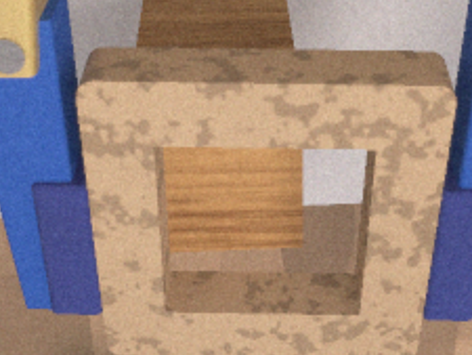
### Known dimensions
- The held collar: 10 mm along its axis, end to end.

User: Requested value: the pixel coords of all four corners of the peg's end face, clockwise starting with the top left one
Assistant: [126, 111], [303, 104], [302, 247], [143, 253]
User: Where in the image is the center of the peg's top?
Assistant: [219, 182]
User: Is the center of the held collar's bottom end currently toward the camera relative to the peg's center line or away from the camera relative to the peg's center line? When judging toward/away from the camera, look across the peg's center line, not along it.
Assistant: toward
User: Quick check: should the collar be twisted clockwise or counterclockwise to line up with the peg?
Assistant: counterclockwise
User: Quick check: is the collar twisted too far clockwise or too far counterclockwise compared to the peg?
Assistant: clockwise
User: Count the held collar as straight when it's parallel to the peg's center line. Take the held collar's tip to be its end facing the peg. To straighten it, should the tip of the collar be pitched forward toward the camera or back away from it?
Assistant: The tip should be pitched back away from the camera.
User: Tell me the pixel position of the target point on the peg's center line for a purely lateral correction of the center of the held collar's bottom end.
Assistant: [219, 203]
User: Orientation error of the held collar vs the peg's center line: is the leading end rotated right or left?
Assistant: right
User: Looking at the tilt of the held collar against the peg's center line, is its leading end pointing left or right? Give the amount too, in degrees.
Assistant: 3° right
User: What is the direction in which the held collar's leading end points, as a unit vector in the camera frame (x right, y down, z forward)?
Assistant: [0.02, -0.63, 0.78]
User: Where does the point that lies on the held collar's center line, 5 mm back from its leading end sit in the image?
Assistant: [263, 216]
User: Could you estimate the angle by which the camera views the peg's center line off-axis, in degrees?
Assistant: 32
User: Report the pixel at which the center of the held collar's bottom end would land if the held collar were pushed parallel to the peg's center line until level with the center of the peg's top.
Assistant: [262, 176]
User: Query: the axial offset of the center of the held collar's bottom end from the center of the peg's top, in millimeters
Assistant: 5.5
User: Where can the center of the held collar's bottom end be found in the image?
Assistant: [264, 196]
